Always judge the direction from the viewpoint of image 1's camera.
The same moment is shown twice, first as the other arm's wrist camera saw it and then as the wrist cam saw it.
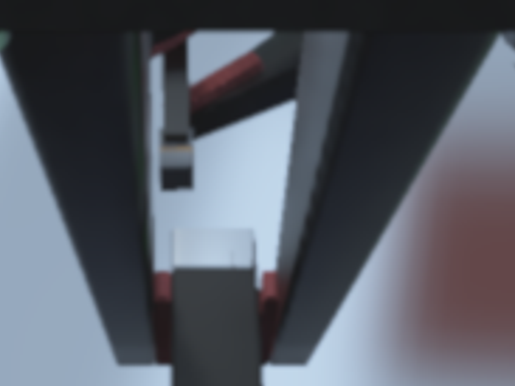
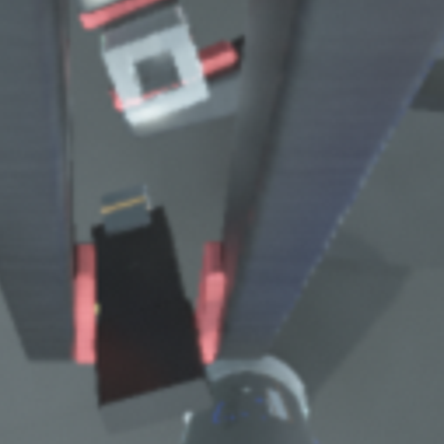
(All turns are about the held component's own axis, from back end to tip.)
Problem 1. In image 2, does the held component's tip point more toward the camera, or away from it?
Away
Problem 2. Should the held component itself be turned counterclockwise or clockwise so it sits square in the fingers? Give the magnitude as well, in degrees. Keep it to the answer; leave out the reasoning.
17° counterclockwise
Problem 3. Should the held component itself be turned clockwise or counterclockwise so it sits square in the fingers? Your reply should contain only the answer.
Counterclockwise
